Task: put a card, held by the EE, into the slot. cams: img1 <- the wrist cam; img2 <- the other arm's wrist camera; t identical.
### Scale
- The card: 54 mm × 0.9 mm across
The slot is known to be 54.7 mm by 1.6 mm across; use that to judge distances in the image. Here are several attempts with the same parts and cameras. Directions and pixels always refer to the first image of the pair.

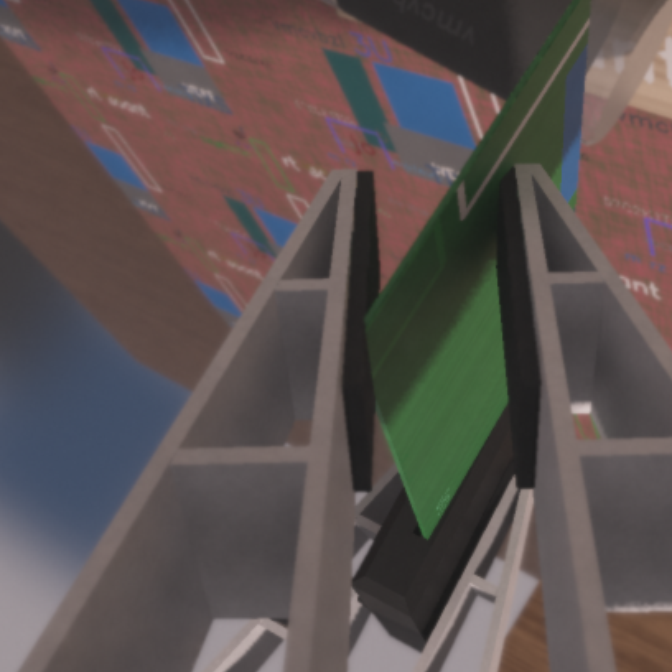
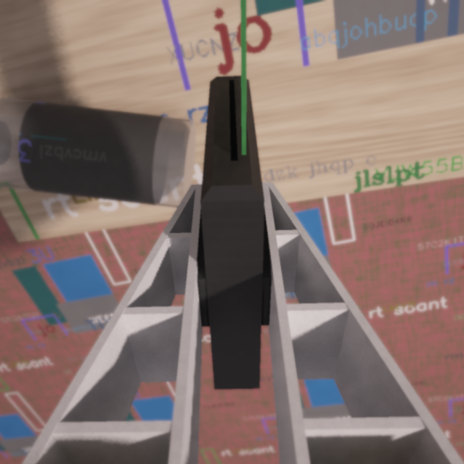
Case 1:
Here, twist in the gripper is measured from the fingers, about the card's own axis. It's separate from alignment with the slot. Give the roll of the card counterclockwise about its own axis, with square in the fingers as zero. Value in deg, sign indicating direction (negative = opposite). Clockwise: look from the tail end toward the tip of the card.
-31
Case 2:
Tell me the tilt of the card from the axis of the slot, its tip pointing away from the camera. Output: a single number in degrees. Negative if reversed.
0
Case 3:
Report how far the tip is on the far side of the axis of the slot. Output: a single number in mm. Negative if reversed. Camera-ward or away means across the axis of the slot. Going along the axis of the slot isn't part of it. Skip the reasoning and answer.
-1.9
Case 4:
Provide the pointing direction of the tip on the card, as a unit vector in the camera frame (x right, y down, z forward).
[0.10, 0.42, 0.90]

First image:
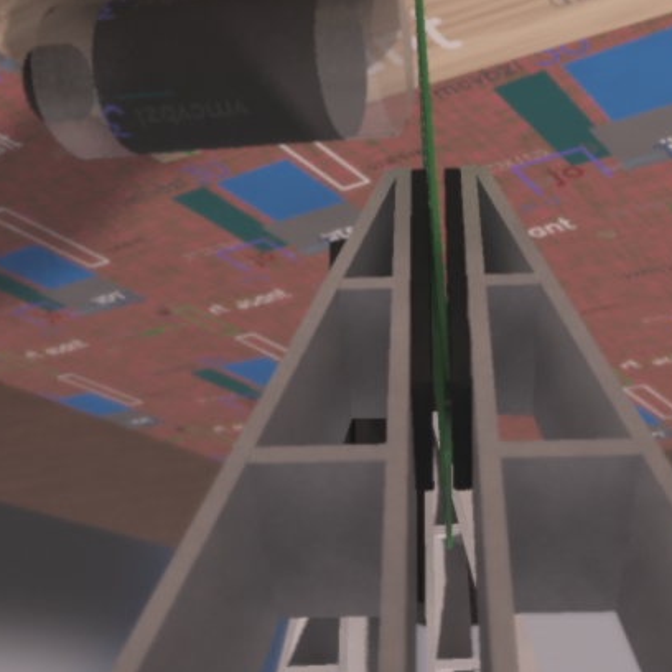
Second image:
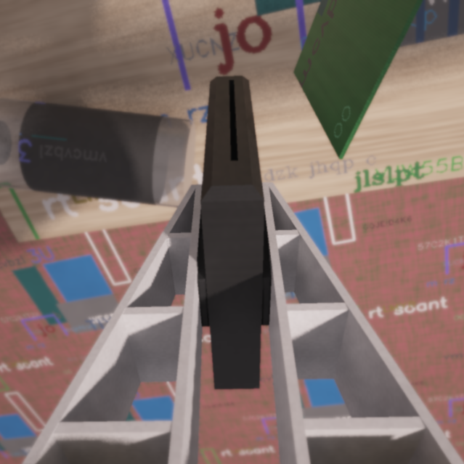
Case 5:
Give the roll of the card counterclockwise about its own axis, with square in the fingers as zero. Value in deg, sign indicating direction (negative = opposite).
3
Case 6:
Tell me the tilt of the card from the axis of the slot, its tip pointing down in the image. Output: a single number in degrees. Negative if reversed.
1
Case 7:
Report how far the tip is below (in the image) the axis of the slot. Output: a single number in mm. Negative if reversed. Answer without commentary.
7.9
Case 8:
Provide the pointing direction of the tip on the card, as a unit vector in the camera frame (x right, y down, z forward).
[0.03, 0.39, 0.92]
